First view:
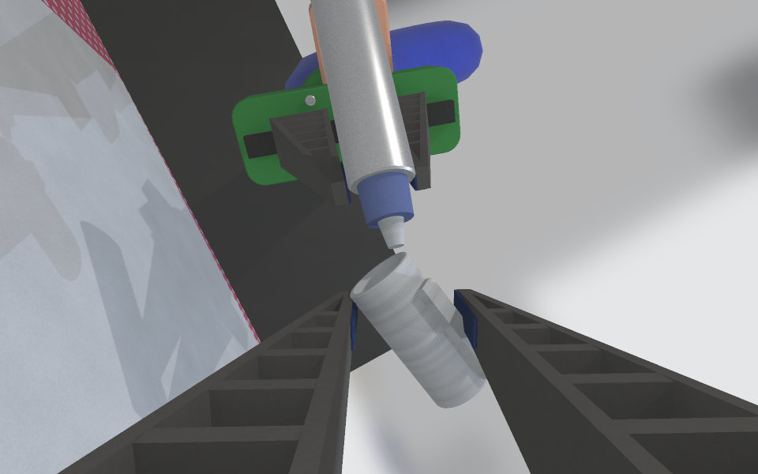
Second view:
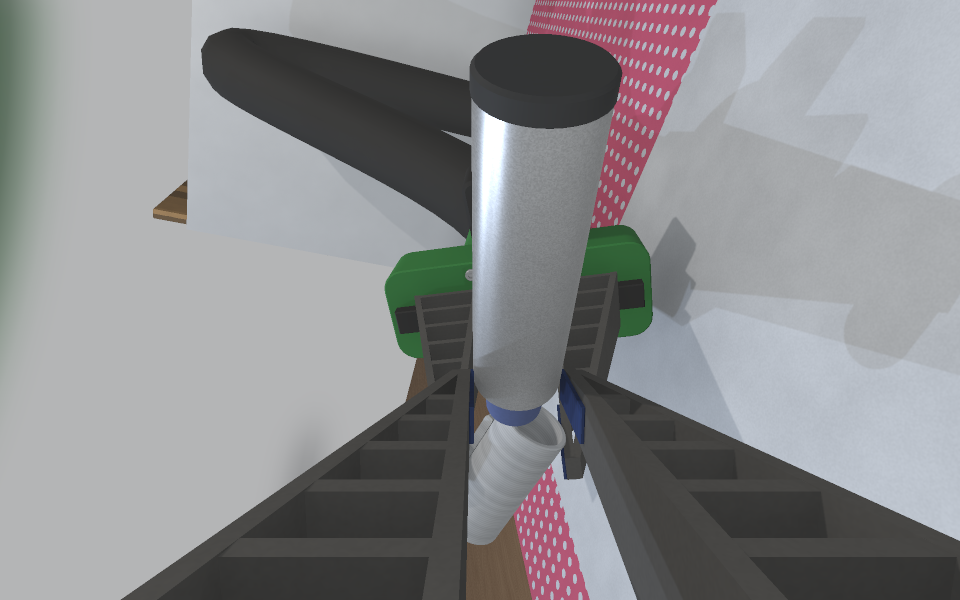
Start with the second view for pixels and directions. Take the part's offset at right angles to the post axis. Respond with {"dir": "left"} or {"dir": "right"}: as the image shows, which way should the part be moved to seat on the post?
{"dir": "left"}
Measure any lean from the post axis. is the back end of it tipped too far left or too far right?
left
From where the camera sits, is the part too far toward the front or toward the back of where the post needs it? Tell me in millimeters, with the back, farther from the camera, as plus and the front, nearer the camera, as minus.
+3.7 mm
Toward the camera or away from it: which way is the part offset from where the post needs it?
Away
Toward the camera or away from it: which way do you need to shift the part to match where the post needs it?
Toward
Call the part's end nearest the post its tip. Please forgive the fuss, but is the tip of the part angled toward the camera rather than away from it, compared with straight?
No
